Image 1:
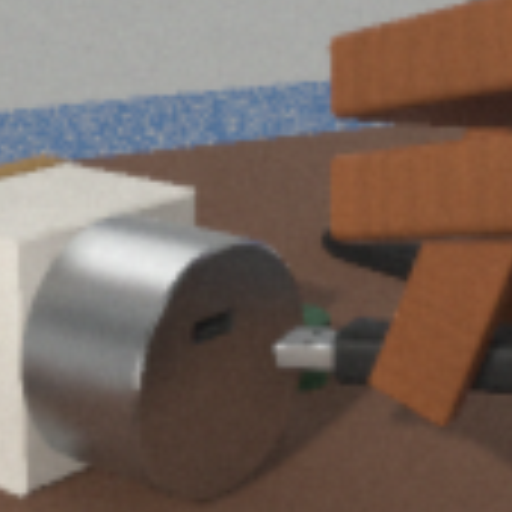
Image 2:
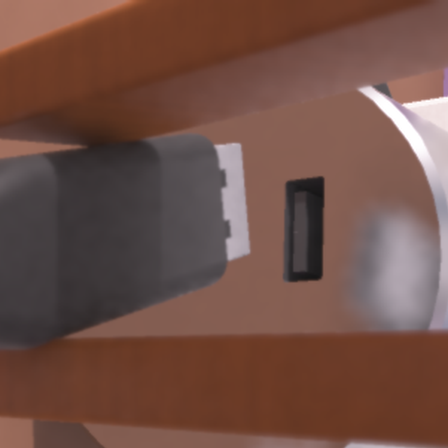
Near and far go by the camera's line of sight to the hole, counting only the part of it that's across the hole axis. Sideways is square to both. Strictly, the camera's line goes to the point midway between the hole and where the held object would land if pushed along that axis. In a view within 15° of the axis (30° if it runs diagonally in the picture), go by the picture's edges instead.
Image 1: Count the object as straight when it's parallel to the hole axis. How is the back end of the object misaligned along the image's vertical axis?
Tilted up

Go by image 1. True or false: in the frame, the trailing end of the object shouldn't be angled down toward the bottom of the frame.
False

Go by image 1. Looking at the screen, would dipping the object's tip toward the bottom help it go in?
No

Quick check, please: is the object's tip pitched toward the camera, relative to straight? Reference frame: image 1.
Yes

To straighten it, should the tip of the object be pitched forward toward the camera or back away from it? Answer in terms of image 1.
The tip should be pitched back away from the camera.
